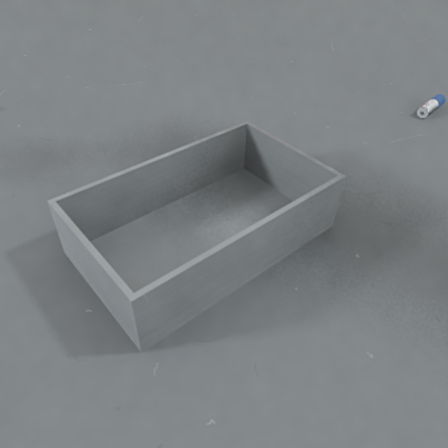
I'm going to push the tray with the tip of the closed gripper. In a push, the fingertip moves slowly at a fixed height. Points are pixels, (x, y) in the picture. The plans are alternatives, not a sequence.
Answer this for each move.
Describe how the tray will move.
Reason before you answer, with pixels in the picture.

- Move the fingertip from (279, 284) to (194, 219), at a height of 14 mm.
Center of mass: (204, 222)
Looking along the push, its line passes 1 mm left of the center of mass.
That leaves almost no lever to turn it.
Answer: It slides along with almost no turn.

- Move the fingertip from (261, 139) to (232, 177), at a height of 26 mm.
Center of mass: (204, 222)
Looking along the push, its line passes 1 mm left of the center of mass.
That leaves almost no lever to turn it.
Answer: It slides along with almost no turn.
